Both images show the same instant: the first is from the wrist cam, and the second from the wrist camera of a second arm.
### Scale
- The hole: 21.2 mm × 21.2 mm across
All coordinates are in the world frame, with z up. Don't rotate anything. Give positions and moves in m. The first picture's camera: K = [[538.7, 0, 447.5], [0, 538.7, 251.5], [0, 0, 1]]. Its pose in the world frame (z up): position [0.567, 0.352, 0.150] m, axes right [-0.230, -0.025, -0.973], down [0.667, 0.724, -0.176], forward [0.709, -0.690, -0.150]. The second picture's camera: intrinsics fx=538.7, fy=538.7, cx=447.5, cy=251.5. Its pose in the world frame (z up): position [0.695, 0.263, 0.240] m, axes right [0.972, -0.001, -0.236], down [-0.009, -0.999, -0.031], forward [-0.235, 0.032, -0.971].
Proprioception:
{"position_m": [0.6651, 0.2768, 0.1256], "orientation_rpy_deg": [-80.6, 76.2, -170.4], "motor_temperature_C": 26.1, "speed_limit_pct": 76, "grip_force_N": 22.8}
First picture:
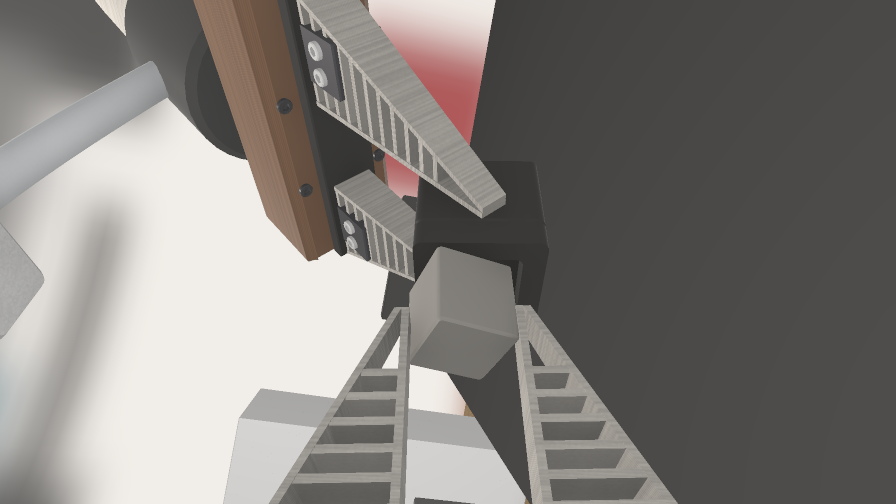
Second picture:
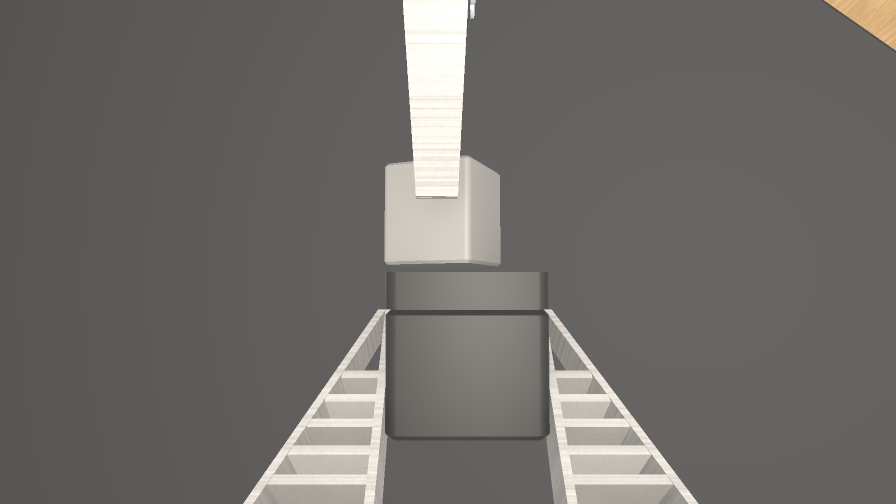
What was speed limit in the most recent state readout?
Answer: 76%
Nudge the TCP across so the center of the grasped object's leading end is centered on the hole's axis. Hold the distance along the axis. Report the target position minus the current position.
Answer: [0.0033, 0.0000, -0.0060]
